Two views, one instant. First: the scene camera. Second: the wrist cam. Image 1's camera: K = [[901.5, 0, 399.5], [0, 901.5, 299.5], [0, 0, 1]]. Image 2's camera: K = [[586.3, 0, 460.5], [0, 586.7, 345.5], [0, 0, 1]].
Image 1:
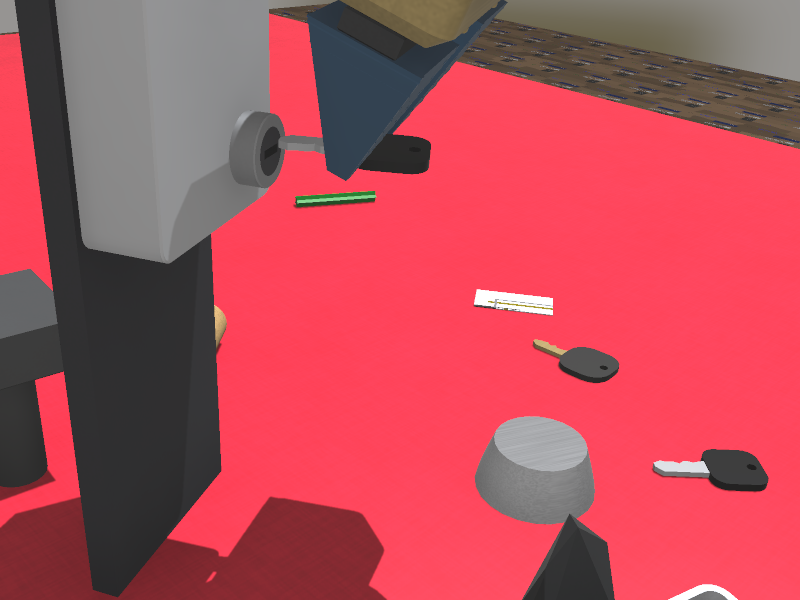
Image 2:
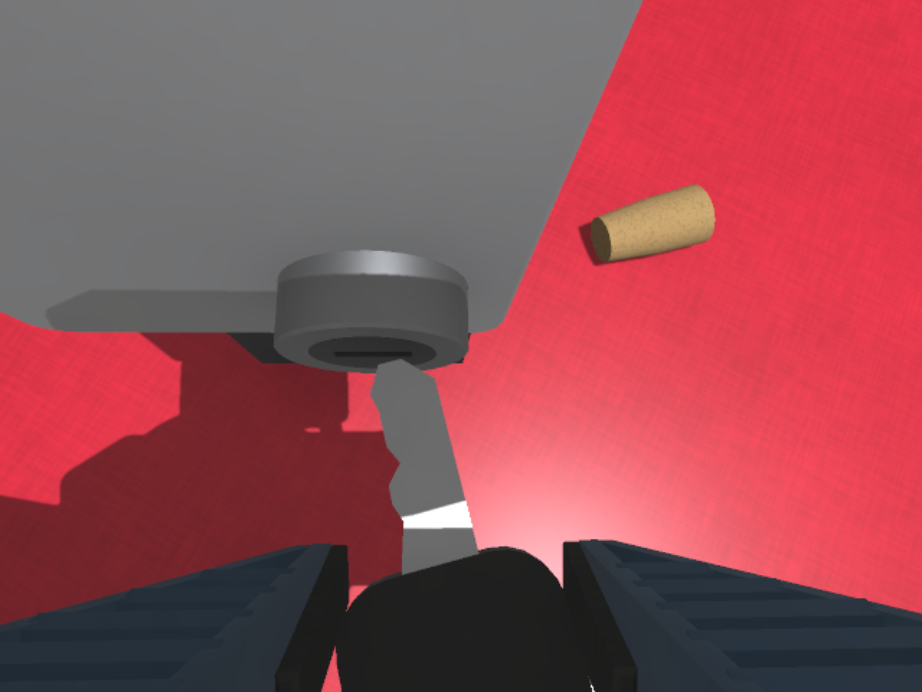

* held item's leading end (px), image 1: (279, 142)
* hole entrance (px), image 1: (270, 151)
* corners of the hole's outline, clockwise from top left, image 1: (264, 151), (277, 143), (277, 151), (264, 159)
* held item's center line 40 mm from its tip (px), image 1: (413, 154)
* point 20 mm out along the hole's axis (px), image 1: (334, 161)
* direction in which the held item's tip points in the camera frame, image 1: [-1.00, -0.10, 0.03]
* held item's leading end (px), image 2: (390, 363)
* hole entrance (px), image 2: (373, 353)
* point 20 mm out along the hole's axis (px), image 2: (368, 536)
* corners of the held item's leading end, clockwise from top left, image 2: (378, 364), (401, 358), (403, 362), (380, 368)
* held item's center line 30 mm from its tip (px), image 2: (458, 650)
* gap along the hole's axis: 0.0017 m
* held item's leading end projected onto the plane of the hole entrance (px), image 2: (391, 348)
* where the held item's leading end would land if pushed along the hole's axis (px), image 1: (273, 141)
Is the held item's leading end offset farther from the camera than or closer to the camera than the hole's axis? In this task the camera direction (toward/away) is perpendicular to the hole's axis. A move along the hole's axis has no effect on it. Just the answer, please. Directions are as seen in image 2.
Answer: closer
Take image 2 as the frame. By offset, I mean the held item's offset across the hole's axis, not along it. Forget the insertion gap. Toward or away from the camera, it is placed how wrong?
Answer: Too much toward the camera
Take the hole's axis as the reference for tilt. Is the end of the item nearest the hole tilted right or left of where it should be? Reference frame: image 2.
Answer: left
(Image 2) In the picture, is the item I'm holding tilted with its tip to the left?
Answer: Yes
